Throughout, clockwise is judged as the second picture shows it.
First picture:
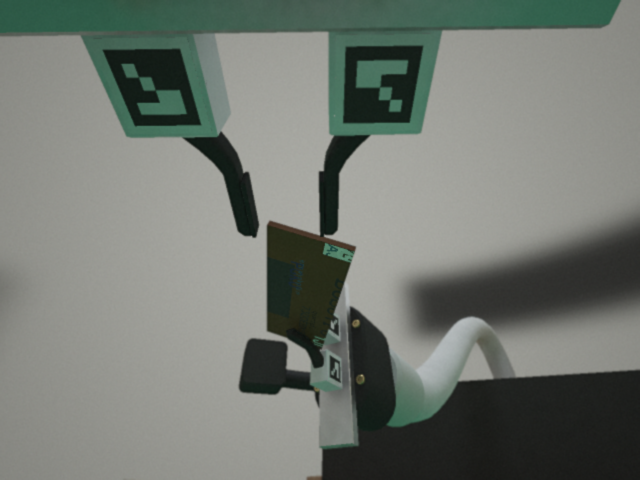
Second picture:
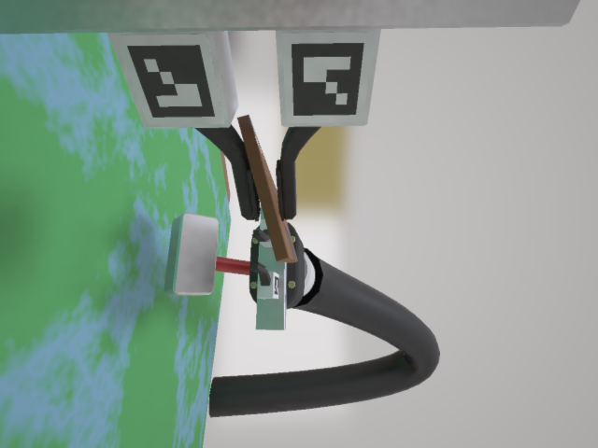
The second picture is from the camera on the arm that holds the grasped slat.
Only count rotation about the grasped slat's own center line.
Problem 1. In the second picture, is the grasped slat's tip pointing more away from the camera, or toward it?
Away
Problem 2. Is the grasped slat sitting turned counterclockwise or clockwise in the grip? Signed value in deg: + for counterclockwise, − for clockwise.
16
